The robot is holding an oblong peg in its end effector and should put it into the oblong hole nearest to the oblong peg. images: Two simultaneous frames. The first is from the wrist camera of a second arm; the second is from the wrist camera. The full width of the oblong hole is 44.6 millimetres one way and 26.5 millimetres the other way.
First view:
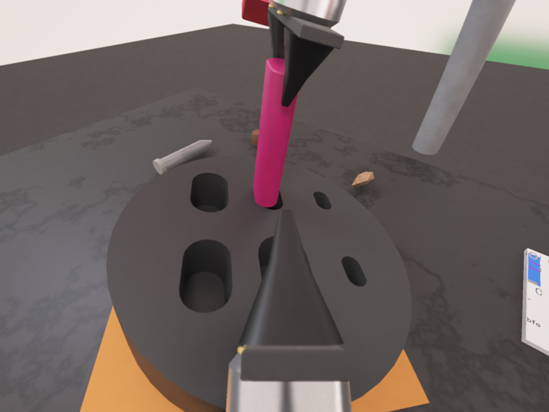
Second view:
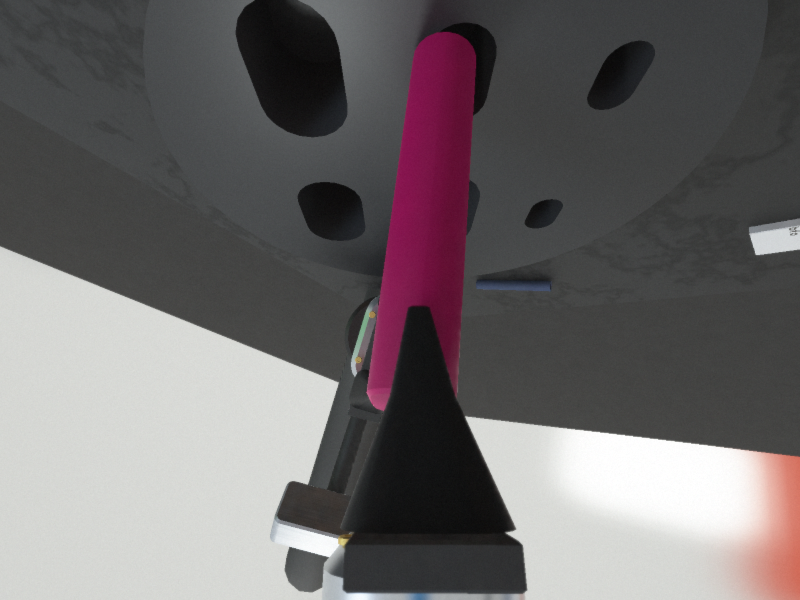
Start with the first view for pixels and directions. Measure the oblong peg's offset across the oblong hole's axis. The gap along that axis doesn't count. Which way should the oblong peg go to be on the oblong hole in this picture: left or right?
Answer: right

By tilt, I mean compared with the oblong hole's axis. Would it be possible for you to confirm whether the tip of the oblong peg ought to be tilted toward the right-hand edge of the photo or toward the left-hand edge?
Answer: It ought to be tilted toward the left-hand edge.

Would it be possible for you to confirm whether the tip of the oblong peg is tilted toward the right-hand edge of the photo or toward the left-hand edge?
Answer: It is tilted toward the right-hand edge.

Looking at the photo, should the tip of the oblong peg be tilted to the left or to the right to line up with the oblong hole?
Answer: To the left.

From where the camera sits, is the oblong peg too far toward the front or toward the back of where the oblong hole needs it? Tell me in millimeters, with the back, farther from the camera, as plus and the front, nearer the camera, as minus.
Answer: -2.3 mm

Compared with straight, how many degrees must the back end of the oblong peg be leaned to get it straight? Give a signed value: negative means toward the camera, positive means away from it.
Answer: +2°

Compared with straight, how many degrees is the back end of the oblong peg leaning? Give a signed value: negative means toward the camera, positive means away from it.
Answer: -2°
